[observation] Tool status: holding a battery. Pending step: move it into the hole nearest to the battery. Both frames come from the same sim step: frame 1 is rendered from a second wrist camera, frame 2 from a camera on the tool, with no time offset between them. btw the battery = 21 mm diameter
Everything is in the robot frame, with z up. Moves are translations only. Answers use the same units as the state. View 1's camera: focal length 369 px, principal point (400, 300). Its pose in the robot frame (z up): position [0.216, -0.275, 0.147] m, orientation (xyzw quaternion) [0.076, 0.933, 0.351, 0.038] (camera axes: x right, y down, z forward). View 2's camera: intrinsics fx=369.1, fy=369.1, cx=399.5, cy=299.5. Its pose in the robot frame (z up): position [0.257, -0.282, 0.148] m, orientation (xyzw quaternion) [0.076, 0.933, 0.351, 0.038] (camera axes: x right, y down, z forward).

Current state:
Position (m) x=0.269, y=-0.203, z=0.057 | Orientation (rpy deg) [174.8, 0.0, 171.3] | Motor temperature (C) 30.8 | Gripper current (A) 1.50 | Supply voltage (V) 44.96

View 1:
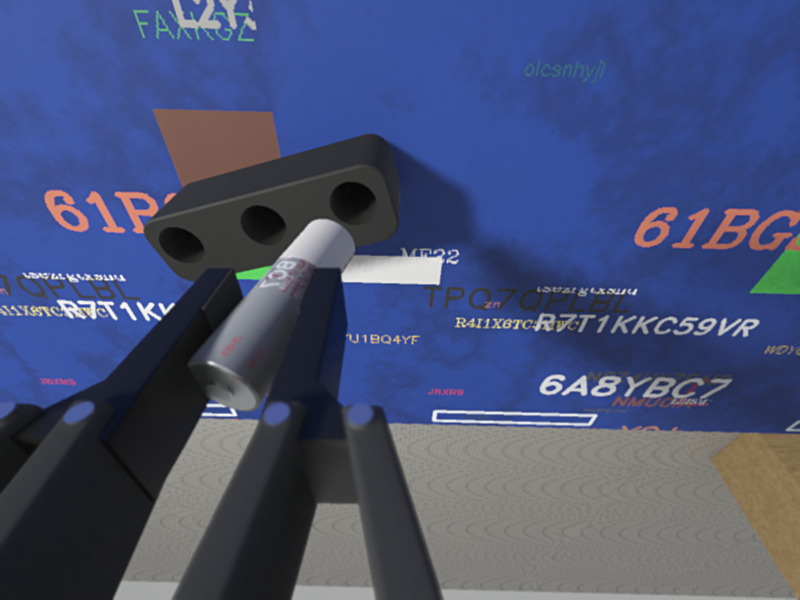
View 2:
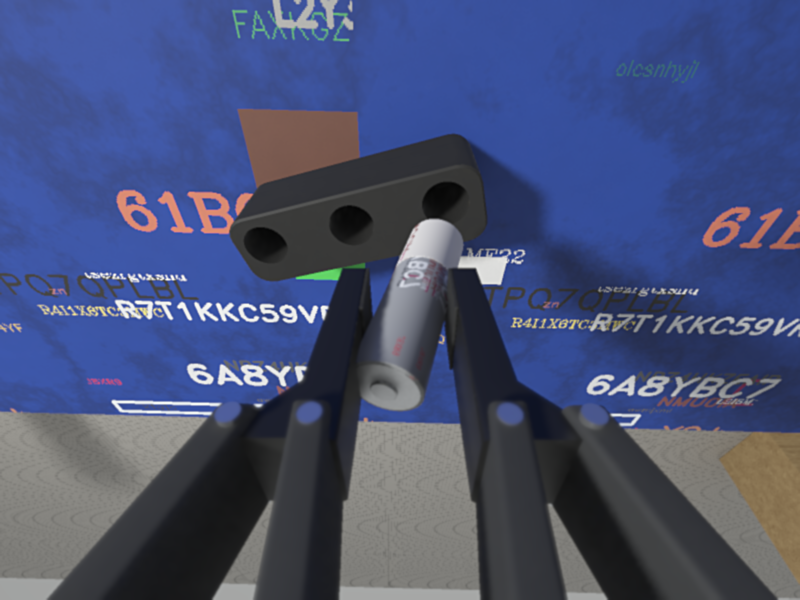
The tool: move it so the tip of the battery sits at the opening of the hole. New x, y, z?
x=0.263, y=-0.203, z=0.026
